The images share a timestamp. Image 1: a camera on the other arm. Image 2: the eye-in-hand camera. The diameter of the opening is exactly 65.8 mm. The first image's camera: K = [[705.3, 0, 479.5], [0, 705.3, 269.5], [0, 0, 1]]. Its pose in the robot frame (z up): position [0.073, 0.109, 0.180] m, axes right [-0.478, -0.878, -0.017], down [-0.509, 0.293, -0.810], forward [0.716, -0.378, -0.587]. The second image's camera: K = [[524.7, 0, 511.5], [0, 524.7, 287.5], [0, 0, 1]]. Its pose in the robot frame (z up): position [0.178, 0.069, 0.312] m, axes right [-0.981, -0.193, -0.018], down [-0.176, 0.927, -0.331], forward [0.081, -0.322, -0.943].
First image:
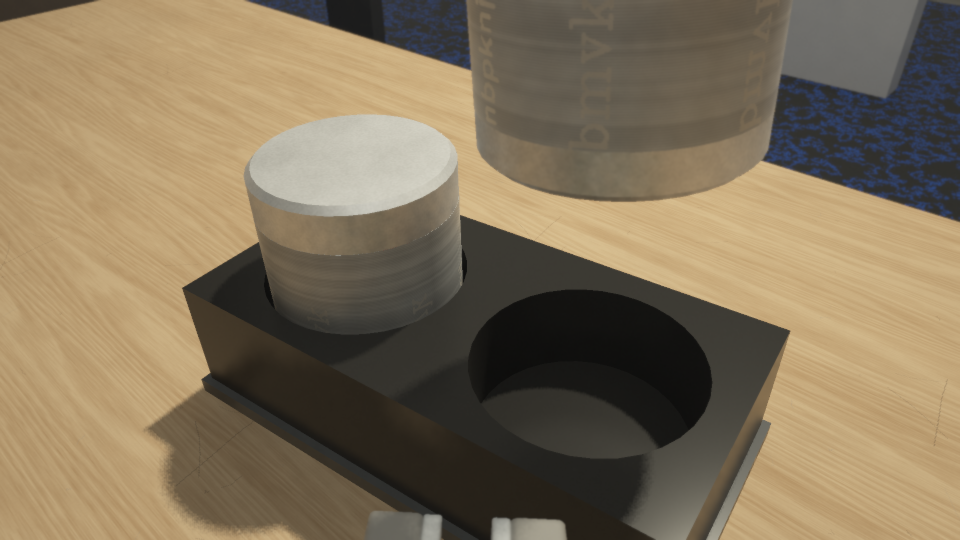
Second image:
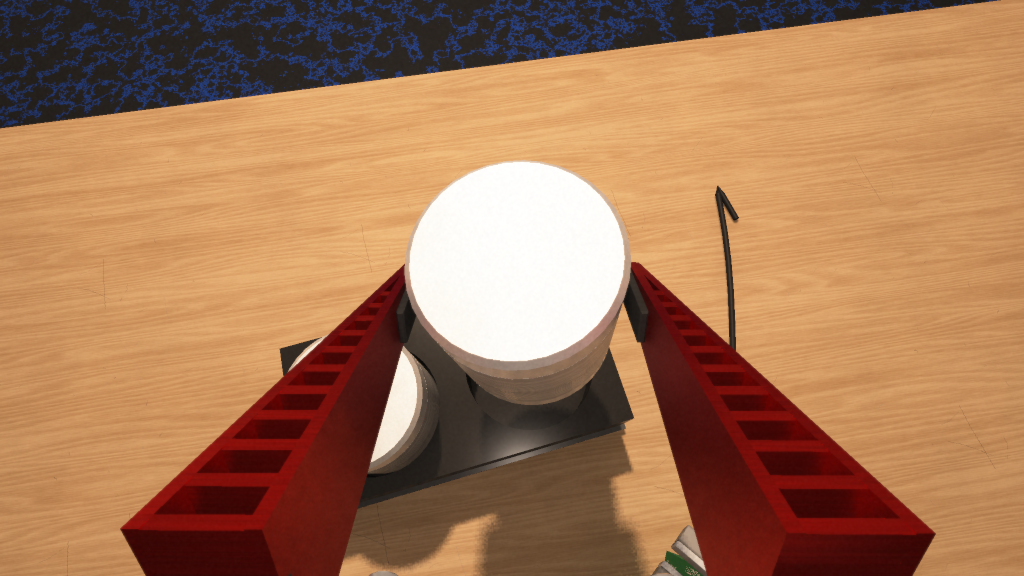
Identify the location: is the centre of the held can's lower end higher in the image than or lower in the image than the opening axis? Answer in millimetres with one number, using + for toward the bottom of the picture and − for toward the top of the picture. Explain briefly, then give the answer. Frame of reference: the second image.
Lower end at [531, 326], opening at [529, 364]
Gap along the axis ≈ 65.1 mm
Pushed straight in, it lands at [529, 359]
Its miss has a component of 4.5 px toward the top of the picture
Scale that way ≈ 1.93 px/mm
Offset = 4.5 / 1.93 = 2.3 mm
So: -2.3
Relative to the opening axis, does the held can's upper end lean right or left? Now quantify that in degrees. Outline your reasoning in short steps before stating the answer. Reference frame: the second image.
Lower end at [531, 326]
50 mm back along its center line: [521, 282]
If it were straight, that would be at [534, 283]
The difference has a component of 13.2 px left
At about 3.25 px/mm, that's 13.2 / 3.25 = 4.1 mm
Its upper end leans asin(4.1 / 50) = 5° that way, so its lower end points right
So: 5° left
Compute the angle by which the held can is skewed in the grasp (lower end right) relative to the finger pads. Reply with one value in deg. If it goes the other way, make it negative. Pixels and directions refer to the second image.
5
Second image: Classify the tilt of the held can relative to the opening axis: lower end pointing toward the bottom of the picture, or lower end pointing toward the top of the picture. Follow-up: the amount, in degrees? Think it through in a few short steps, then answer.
Lower end at [531, 326]
50 mm back along its center line: [521, 282]
If it were straight, that would be at [534, 283]
The difference has a component of 1.4 px toward the top of the picture
At about 3.05 px/mm, that's 1.4 / 3.05 = 0.5 mm
Its upper end leans asin(0.5 / 50) = 1° that way, so its lower end points toward the bottom of the picture
So: 1° down
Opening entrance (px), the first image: [587, 362]
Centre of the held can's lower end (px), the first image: [617, 142]
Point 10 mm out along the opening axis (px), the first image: [590, 334]
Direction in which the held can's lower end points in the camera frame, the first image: [0.06, 0.85, 0.53]
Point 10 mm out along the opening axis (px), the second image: [529, 360]
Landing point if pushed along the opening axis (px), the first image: [594, 359]
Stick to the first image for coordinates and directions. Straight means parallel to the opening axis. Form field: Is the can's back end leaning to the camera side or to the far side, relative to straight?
The back end leans 3° to the far side.
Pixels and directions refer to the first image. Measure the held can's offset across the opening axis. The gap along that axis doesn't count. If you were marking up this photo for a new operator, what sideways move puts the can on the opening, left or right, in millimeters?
Left, 1.7 mm
